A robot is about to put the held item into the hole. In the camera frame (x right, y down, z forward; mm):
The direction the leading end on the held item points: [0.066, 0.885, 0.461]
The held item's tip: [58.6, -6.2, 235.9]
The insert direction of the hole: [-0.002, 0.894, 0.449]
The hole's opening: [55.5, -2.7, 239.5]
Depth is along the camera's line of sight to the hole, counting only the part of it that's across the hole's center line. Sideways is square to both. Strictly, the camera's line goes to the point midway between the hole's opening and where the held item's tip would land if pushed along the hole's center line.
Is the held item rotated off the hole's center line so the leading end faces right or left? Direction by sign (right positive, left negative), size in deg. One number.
3.6

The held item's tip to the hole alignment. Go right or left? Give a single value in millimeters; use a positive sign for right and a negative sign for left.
-3.4

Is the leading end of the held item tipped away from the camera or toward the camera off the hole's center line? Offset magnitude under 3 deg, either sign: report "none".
none

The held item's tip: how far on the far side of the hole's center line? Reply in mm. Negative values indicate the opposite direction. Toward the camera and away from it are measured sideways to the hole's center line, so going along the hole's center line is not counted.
-0.7
